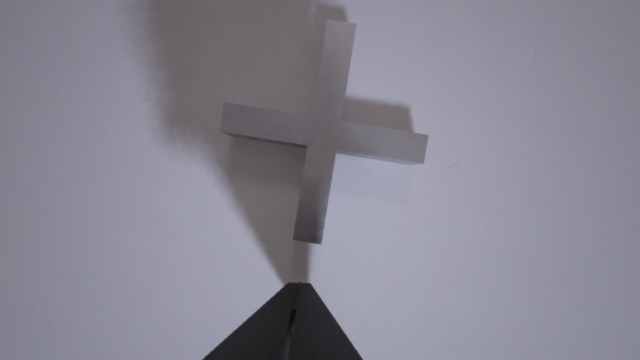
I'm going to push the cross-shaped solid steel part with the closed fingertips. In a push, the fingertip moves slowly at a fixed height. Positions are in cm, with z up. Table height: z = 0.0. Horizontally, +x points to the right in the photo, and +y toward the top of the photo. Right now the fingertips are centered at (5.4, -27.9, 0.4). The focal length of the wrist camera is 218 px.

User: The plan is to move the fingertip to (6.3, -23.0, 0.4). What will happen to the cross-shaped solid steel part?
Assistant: It slides along with almost no turn.

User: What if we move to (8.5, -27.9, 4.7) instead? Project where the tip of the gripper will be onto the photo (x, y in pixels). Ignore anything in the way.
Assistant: (368, 355)
